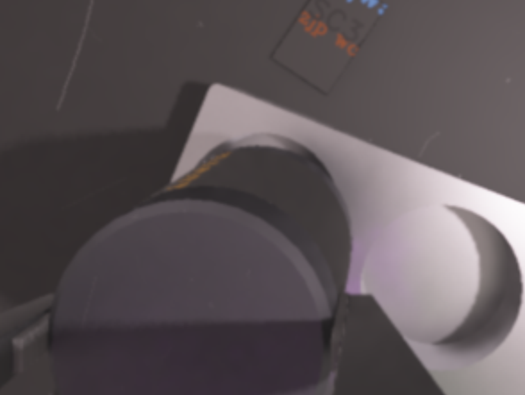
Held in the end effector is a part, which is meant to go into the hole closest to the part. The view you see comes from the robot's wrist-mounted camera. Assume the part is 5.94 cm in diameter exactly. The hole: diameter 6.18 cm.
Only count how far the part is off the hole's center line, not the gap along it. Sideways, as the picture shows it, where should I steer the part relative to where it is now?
Further left
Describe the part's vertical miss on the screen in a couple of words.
Too far down
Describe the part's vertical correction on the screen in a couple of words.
Move it up
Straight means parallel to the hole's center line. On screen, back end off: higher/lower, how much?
Lower, 7°
